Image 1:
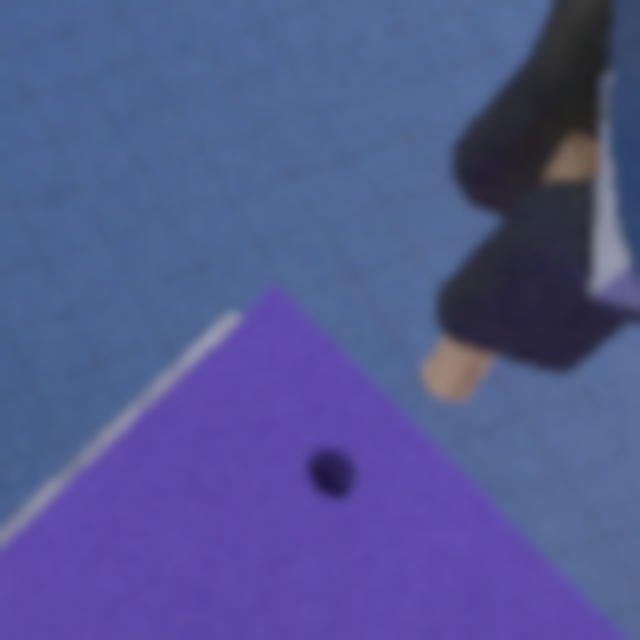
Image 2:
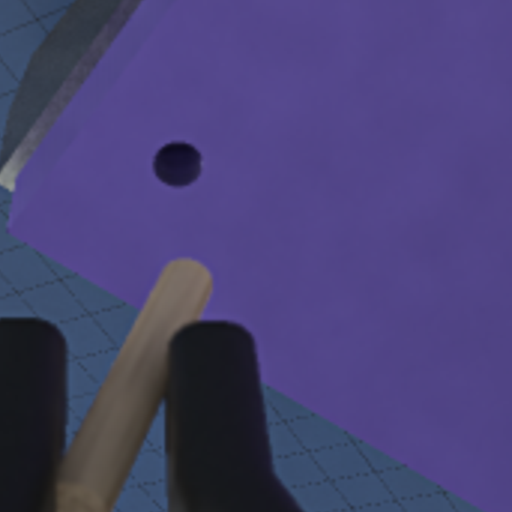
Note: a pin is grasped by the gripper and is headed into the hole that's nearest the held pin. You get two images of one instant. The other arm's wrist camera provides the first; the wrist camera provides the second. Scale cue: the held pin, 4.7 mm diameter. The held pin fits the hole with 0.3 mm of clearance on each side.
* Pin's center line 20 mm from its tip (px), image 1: [537, 240]
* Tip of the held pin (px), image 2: [186, 282]
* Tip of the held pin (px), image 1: [447, 380]
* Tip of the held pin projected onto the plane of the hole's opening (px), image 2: [177, 152]
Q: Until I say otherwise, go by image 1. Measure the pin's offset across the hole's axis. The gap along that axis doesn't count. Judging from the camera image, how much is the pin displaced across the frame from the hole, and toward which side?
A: 1.4 mm toward the right
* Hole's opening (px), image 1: [332, 472]
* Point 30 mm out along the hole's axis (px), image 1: [447, 363]
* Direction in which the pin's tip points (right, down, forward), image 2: [0.28, -0.44, 0.85]
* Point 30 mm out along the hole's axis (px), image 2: [188, 315]
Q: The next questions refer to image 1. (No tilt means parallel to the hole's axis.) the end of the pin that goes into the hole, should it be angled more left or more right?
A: right
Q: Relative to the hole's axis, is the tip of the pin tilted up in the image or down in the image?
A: Down
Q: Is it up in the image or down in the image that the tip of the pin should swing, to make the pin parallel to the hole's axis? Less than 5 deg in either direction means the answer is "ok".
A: Up
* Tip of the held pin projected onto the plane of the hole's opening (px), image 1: [345, 476]
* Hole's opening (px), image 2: [178, 164]
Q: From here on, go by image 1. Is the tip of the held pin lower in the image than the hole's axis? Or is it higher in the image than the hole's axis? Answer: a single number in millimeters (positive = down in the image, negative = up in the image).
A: 0.2
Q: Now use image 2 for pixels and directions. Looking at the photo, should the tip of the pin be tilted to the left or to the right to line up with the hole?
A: To the left.
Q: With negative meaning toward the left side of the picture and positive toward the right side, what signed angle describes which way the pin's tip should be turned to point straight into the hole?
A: -16°
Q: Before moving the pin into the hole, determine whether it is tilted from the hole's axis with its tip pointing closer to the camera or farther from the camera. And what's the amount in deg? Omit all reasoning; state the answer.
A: 1 deg farther
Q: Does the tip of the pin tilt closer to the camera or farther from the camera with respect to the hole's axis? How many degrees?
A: 1 deg farther
